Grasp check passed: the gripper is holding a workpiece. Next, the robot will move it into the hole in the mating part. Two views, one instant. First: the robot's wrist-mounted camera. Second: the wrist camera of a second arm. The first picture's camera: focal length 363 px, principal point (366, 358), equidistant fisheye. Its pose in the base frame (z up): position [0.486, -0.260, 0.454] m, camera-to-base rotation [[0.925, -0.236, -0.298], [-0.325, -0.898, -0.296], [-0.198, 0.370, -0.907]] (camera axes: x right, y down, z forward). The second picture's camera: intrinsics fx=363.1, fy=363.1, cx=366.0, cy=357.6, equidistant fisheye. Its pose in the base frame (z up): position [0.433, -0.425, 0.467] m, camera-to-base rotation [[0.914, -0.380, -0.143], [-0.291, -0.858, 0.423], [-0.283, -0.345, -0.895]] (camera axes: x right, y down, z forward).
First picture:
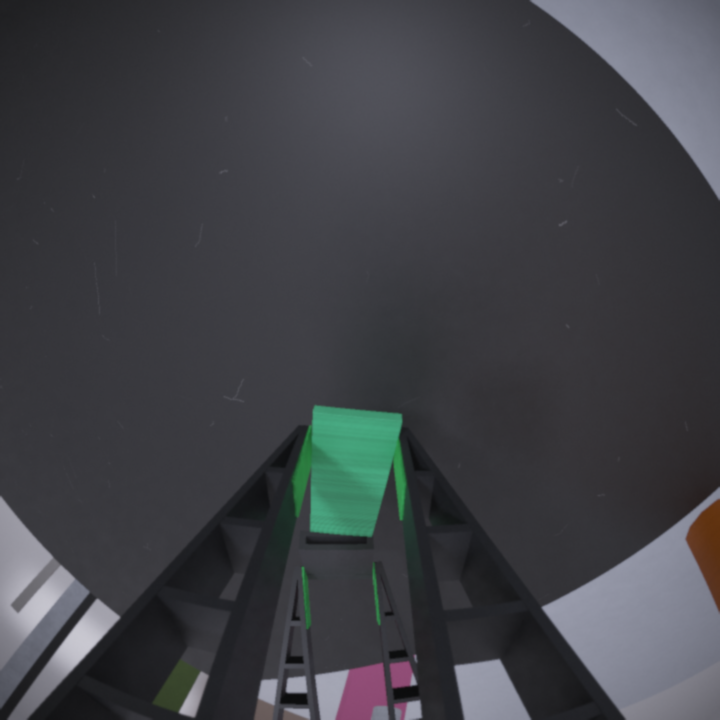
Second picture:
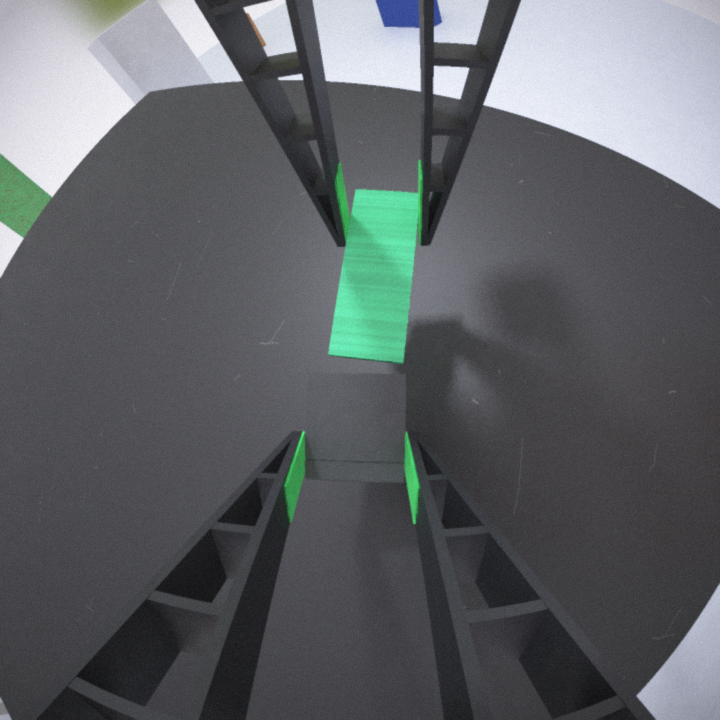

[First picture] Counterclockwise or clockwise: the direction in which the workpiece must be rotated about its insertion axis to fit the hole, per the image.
counterclockwise
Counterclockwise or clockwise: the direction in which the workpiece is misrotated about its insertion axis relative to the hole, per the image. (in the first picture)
clockwise
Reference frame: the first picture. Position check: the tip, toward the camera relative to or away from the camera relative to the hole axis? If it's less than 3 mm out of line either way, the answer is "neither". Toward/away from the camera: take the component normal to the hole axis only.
neither
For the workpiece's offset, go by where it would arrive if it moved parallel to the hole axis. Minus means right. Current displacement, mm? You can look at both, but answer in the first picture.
-2.8 mm
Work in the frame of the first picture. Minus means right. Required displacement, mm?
2.8 mm
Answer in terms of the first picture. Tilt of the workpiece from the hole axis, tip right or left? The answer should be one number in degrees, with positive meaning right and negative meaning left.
-6
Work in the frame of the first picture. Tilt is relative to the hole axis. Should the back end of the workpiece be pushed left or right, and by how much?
Left, 6°
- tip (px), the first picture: (341, 531)
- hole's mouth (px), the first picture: (336, 540)
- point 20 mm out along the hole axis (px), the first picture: (333, 518)
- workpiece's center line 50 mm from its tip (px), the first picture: (351, 460)
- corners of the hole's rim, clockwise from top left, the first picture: (305, 536), (366, 535), (367, 544), (305, 544)
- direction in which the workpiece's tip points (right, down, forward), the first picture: [-0.12, 0.83, 0.54]
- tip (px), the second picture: (365, 359)
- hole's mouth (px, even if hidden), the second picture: (357, 375)
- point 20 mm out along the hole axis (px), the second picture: (359, 320)
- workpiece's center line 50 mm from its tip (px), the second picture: (381, 236)
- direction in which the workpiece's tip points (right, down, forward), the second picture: [-0.13, 0.98, -0.16]
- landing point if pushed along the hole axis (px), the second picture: (365, 375)
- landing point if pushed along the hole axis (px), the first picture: (341, 537)
